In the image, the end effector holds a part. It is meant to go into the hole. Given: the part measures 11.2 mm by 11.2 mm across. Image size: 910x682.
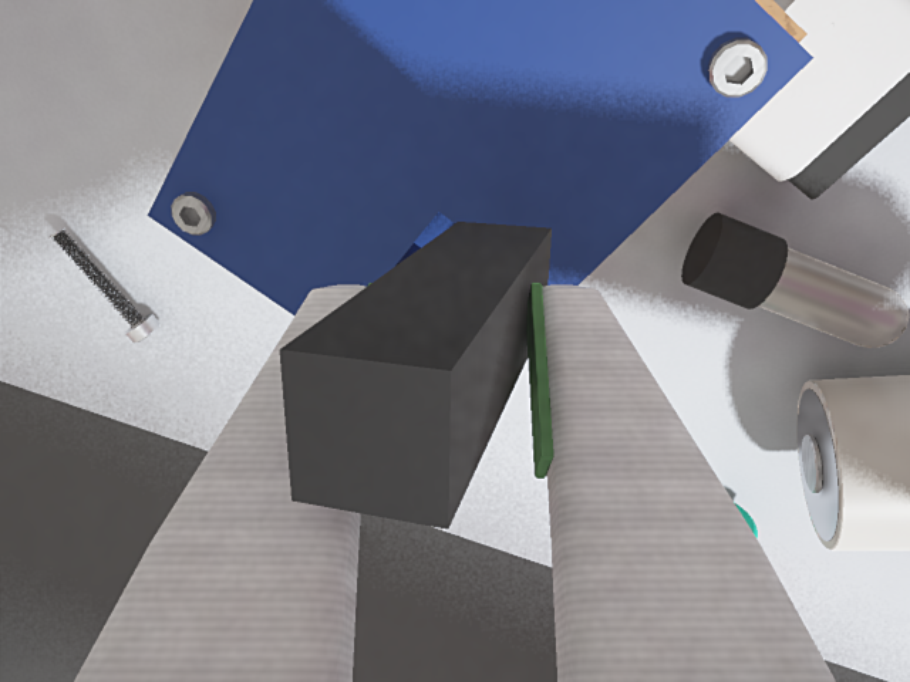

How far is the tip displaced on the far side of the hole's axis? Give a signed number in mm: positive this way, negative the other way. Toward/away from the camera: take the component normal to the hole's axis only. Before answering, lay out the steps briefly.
Tip at (502, 271), hole at (448, 266)
Gap along the axis ≈ 9.3 mm
Pushed straight in, it lands at (510, 237)
Its miss has a component of 46.2 px toward the camera
Scale that way ≈ 6.71 px/mm
Offset = 46.2 / 6.71 = 6.9 mm
Answer: -6.9
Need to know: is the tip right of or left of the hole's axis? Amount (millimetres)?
6.7 mm right
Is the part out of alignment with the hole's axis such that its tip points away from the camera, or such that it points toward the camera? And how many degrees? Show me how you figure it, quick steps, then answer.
Tip at (502, 271)
30 mm back along its center line: (426, 364)
If it were straight, that would be at (462, 436)
The difference has a component of 51.0 px toward the camera
At about 9.37 px/mm, that's 51.0 / 9.37 = 5.4 mm
Its tail end leans asin(5.4 / 30) = 10° that way, so its tip points away from the camera
Answer: 10° away
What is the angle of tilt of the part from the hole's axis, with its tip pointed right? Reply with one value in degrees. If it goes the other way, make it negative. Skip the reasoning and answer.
9
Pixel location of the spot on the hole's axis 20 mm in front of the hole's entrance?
(417, 348)
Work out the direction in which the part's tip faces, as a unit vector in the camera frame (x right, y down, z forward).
[0.26, -0.34, 0.90]
